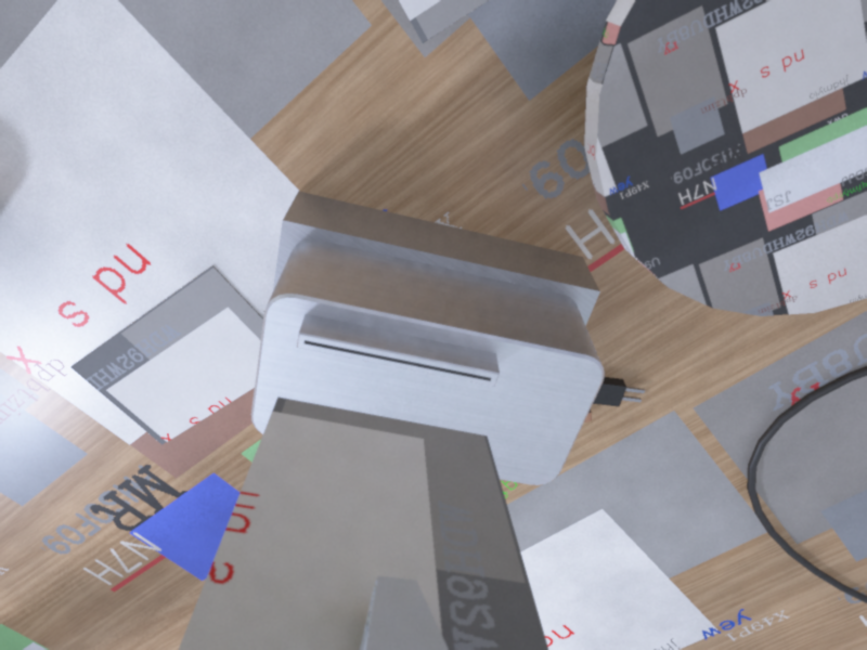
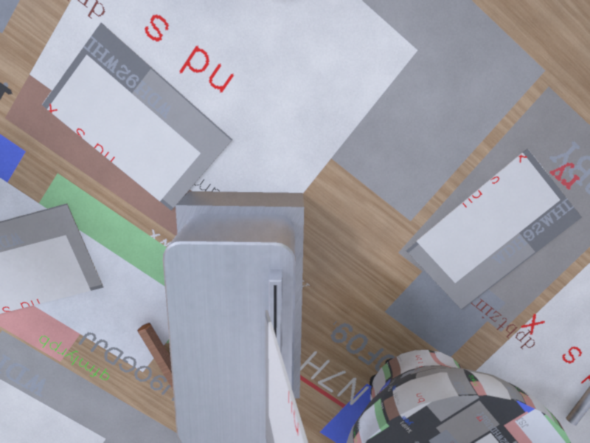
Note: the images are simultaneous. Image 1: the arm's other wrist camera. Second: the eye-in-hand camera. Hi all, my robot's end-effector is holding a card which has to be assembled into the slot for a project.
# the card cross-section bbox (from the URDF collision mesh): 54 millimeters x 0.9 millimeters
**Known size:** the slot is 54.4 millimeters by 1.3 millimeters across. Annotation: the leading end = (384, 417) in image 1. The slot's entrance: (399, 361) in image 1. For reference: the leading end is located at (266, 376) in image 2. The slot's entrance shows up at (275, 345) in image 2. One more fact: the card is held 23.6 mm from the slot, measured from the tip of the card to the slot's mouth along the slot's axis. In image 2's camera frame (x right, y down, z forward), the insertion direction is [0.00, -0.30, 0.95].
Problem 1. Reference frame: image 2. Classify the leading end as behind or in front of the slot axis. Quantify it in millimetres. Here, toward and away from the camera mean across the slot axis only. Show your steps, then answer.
Image 2: leading end at (266, 376), slot at (275, 345)
Image 1: leading end at (384, 417), slot at (399, 361)
Let g be the gap along the axis, d the offset away from image 2's camera, and s the offset to the right in image 2
s ≈ -2.3 mm
In image 2 it looks 11.1 mm out along the axis: 0.55 g + 0.84 d + 0.01 s = 11.1
In image 1 it looks -2.7 mm across the axis (right is positive): 0.97 d + 0.22 s = -2.7
Solving: g = 23.7 mm, d = -2.3 mm
Answer: 2.3 mm in front
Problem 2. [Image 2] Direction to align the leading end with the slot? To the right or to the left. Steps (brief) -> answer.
Leading end at (266, 376), slot at (275, 345)
Gap along the axis ≈ 23.6 mm
Pushed straight in, it lands at (269, 339)
Its miss has a component of 5.6 px to the left
Scale that way ≈ 2.42 px/mm
Offset = 5.6 / 2.42 = 2.3 mm
Answer: Right
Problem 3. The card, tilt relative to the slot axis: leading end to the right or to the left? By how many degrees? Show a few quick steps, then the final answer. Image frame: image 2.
Leading end at (266, 376)
20 mm back along its center line: (275, 416)
If it were straight, that would be at (262, 417)
The difference has a component of 13.0 px to the right
At about 3.16 px/mm, that's 13.0 / 3.16 = 4.1 mm
Its rear end leans asin(4.1 / 20) = 12° that way, so its leading end points to the left
Answer: 12° left
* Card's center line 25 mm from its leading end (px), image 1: (383, 471)
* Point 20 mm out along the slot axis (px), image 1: (396, 404)
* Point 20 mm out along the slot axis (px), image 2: (272, 375)
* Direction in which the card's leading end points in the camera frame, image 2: [-0.21, -0.30, 0.93]
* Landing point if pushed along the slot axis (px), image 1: (389, 365)
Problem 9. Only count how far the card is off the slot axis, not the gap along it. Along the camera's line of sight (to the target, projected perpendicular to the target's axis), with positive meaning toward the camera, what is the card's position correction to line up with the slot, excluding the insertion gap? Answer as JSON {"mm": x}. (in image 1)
{"mm": 1.8}
